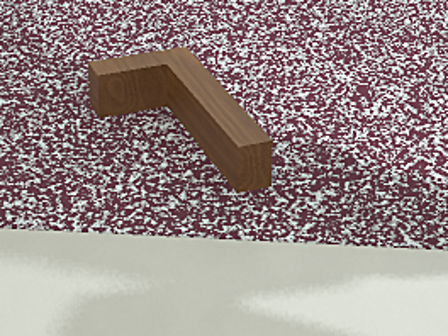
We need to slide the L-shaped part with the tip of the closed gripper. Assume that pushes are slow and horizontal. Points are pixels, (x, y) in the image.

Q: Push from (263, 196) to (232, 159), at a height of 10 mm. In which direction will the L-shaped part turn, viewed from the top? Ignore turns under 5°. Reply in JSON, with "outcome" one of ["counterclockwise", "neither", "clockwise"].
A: {"outcome": "neither"}
